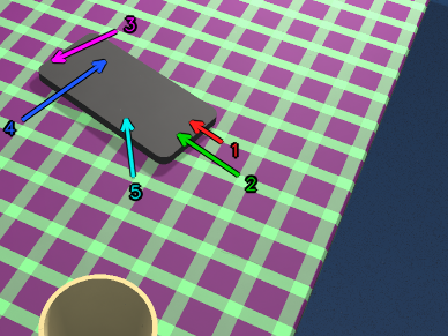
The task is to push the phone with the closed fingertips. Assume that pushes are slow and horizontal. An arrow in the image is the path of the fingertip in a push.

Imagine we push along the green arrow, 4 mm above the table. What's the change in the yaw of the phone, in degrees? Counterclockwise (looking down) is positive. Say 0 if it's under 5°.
0
